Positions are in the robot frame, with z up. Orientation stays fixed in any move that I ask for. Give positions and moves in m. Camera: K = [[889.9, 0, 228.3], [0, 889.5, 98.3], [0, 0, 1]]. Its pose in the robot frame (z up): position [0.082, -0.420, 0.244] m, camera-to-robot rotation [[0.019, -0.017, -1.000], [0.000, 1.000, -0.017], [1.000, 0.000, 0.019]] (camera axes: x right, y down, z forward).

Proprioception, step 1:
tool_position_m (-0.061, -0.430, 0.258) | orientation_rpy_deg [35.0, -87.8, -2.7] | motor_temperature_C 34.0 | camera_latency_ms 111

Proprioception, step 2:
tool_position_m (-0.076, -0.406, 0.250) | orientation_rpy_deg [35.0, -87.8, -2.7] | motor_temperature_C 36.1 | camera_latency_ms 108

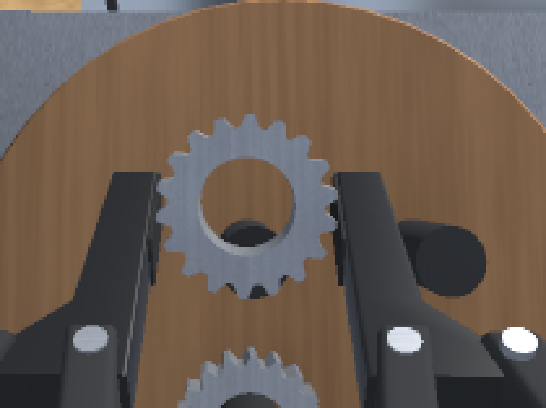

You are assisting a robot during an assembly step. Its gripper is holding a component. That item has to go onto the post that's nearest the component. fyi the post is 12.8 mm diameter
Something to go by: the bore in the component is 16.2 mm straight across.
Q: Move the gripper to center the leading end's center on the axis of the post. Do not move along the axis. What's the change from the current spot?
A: (0.001, 0.011, 0.001)
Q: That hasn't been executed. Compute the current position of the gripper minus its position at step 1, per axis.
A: (-0.015, 0.024, -0.008)
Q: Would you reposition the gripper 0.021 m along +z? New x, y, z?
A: (-0.076, -0.406, 0.271)
